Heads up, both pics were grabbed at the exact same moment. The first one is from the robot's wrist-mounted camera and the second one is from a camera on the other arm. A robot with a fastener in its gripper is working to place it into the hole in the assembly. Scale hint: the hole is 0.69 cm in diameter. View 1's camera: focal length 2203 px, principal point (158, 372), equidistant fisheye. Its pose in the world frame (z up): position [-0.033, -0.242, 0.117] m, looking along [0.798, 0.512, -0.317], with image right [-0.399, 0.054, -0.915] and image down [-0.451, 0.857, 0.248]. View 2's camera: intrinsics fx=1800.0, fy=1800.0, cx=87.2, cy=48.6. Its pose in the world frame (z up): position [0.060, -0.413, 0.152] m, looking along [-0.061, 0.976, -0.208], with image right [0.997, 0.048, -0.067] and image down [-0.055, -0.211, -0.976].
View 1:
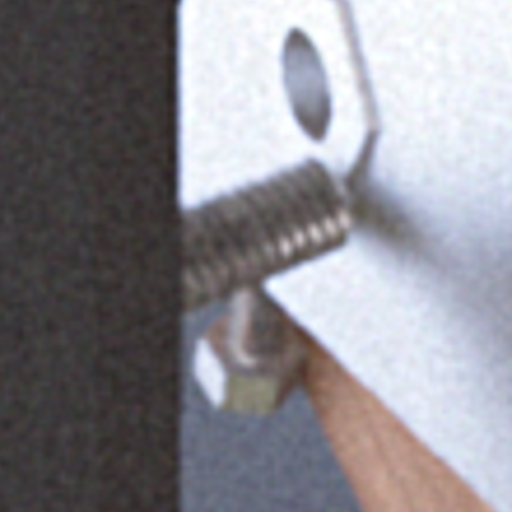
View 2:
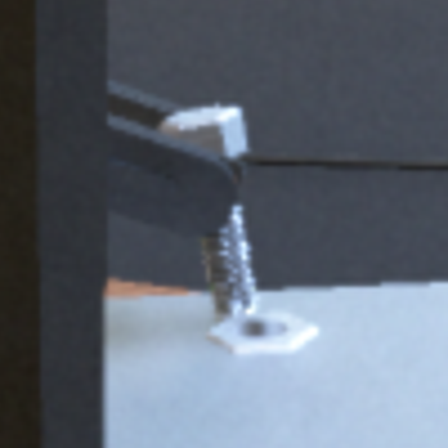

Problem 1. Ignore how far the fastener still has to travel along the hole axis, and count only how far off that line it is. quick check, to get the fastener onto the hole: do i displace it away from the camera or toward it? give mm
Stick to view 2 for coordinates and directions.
toward the camera, 6 mm

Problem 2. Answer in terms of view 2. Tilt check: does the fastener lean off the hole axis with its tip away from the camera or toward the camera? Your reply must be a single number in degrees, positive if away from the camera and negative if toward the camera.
-4

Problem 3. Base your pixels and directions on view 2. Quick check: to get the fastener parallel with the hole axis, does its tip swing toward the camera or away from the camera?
away

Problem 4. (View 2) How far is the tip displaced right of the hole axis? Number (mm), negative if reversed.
-3

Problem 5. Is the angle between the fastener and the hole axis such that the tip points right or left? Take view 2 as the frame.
right

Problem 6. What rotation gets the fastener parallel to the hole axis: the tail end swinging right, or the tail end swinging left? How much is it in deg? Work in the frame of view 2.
8° right
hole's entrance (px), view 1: (305, 84)
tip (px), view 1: (324, 201)
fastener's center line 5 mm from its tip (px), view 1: (248, 232)
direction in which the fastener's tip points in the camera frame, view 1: [0.85, -0.36, 0.38]
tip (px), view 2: (236, 310)
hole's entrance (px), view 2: (261, 328)
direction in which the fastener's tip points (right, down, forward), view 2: [0.19, 0.97, 0.13]
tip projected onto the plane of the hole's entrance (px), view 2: (236, 314)
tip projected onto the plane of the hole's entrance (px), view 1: (333, 199)
